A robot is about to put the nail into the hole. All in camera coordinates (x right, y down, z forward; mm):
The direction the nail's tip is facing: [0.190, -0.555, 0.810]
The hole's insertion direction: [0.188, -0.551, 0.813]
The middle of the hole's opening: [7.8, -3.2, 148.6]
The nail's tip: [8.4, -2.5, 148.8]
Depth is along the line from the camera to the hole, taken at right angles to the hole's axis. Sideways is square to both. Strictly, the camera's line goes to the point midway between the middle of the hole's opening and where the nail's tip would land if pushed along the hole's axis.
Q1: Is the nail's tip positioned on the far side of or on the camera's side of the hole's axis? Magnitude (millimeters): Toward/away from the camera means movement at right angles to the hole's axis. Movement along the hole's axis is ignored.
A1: 0.6 mm to the far side
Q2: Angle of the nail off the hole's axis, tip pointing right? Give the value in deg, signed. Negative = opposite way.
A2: 0
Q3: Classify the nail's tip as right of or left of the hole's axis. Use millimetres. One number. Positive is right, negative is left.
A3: +0.7
